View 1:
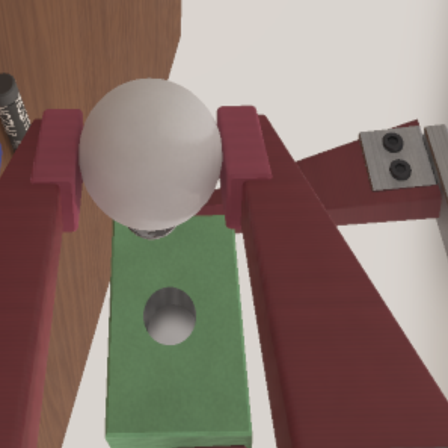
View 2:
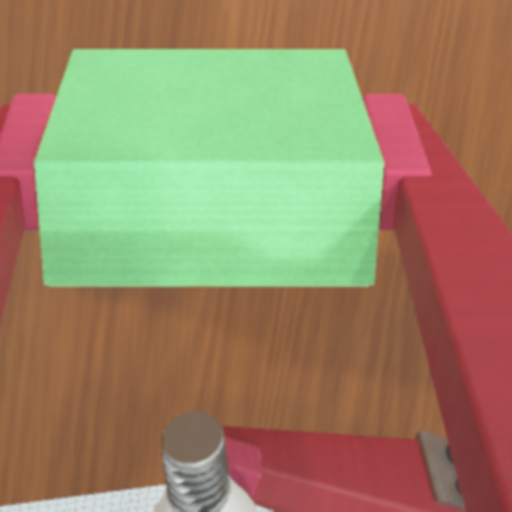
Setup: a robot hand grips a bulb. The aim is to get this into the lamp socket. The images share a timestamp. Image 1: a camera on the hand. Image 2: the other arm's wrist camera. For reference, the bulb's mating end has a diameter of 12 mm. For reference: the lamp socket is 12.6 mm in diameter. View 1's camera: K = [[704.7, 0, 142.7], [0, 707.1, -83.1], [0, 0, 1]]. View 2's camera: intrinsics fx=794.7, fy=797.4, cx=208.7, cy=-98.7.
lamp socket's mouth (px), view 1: [169, 315]
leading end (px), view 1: [151, 209]
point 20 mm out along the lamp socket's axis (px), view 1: [163, 283]
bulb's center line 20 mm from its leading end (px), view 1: [150, 167]
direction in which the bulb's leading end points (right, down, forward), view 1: [0.02, 0.67, 0.75]
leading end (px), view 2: [192, 436]
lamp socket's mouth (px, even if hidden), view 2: [210, 209]
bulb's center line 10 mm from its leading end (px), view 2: [197, 481]
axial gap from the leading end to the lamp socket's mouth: 49 mm
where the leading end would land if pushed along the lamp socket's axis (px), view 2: [190, 209]
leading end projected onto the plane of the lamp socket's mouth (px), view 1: [169, 300]

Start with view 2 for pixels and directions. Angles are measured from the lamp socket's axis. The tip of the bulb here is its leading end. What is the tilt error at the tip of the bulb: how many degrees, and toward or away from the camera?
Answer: 5° away from the camera

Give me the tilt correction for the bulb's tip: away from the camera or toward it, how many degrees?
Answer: Toward the camera, 5°

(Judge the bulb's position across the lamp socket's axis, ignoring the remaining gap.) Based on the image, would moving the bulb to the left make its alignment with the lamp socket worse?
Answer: Yes

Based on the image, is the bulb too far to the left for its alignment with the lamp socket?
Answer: Yes

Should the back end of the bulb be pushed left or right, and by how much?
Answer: Left, 5°

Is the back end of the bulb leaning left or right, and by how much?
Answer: Right, 5°

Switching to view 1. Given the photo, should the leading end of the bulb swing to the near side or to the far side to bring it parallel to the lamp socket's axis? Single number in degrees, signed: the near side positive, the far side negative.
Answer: 6

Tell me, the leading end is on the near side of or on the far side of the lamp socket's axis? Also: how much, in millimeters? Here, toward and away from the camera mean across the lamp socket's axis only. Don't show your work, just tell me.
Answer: 3 mm to the far side

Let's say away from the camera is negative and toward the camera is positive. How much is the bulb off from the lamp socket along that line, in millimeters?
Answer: -3 mm
